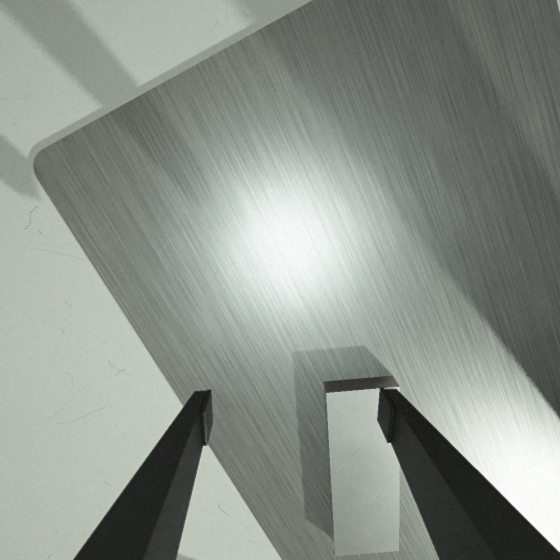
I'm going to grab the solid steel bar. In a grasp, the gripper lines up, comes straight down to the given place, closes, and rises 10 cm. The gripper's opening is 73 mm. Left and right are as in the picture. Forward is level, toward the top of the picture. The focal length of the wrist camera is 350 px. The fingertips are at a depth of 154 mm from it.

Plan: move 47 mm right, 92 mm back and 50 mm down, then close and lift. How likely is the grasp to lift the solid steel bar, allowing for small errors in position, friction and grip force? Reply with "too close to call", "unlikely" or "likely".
likely
